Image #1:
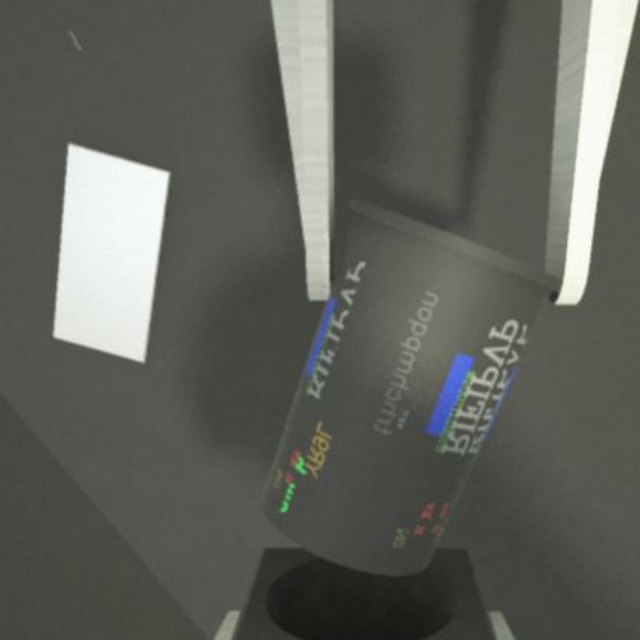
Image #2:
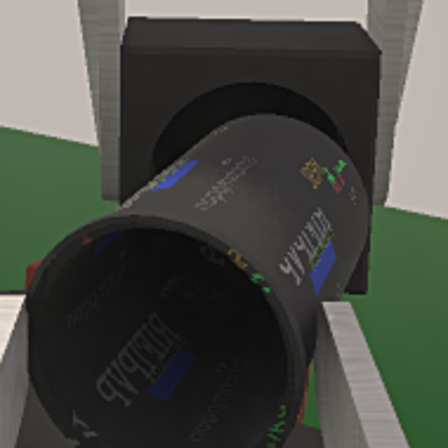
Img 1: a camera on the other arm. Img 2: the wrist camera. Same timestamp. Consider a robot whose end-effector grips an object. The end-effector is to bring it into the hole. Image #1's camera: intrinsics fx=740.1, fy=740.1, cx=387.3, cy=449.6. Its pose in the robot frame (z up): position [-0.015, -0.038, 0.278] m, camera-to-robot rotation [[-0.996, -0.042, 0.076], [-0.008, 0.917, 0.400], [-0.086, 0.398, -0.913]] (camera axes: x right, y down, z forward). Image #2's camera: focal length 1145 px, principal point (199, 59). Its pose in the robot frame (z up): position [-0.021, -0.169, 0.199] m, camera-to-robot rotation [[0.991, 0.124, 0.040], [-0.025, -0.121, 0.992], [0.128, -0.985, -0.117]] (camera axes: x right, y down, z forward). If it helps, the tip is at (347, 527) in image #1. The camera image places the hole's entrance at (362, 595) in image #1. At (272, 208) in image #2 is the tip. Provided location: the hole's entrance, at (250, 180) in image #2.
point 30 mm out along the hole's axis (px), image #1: (363, 458)
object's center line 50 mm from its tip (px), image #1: (439, 288)
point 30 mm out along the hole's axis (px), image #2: (260, 237)
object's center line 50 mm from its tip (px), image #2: (178, 328)
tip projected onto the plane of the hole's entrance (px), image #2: (266, 181)
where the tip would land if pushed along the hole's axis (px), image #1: (347, 595)
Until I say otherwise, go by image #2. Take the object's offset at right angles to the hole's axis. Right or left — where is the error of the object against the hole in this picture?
Right
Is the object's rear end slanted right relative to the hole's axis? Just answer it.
no
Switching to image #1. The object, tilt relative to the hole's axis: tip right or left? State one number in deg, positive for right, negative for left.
-20
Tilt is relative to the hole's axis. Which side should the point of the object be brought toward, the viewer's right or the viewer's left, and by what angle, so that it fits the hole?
The viewer's right, 20°
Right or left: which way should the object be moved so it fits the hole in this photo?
right
